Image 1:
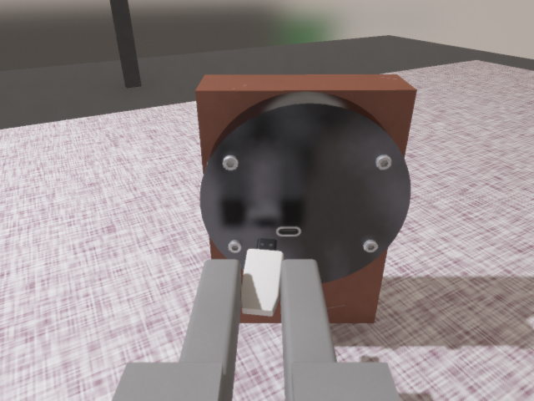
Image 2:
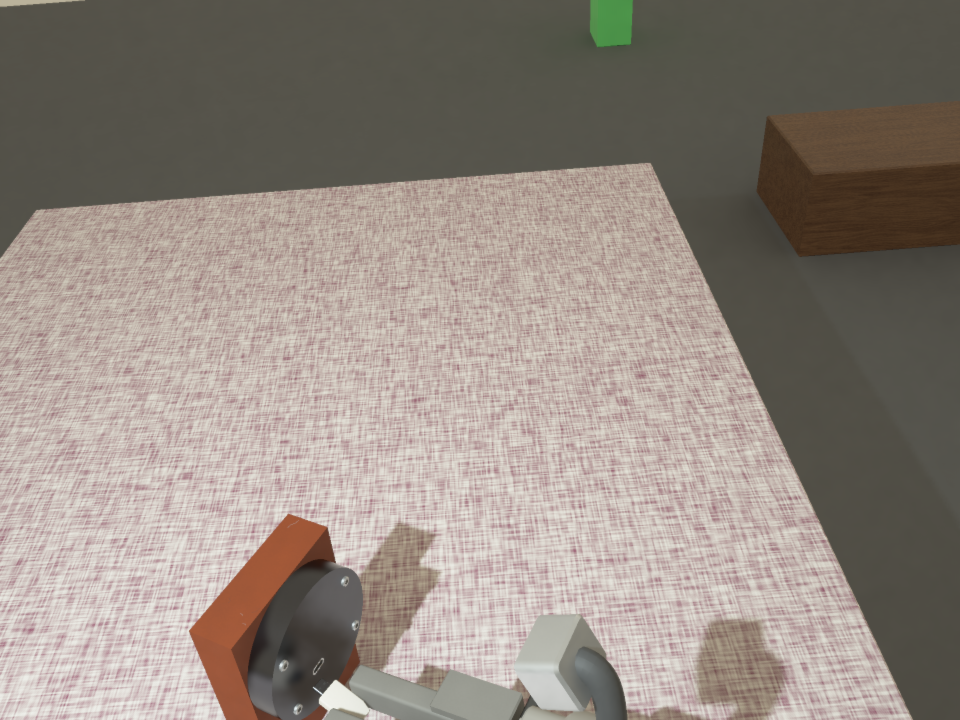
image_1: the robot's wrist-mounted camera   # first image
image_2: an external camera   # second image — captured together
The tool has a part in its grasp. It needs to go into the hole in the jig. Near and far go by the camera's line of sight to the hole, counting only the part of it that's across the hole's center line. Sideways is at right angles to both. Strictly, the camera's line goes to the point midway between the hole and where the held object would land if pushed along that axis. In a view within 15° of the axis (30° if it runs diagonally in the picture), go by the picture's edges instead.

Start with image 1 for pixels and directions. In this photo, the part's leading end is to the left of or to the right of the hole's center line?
Left

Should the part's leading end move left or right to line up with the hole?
Right

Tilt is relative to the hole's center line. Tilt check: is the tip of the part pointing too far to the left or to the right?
right

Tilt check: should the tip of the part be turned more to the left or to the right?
left
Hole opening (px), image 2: [318, 666]
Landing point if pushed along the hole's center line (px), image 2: [309, 680]
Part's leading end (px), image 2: [317, 683]
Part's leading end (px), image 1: [267, 240]
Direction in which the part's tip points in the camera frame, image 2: [-0.82, -0.51, 0.26]
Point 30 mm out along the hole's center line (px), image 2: [363, 685]
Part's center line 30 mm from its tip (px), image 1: [258, 305]
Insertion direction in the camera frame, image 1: [0.00, -0.49, 0.87]
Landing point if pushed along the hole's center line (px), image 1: [267, 232]
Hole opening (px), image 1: [288, 231]

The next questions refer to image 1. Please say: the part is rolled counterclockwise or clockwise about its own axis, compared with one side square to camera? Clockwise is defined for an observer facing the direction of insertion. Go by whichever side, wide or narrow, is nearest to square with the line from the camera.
Counterclockwise
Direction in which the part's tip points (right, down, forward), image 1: [0.11, -0.72, 0.68]

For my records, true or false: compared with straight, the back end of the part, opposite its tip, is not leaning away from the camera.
False

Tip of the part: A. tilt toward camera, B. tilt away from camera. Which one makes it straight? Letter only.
B
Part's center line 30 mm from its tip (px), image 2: [359, 716]
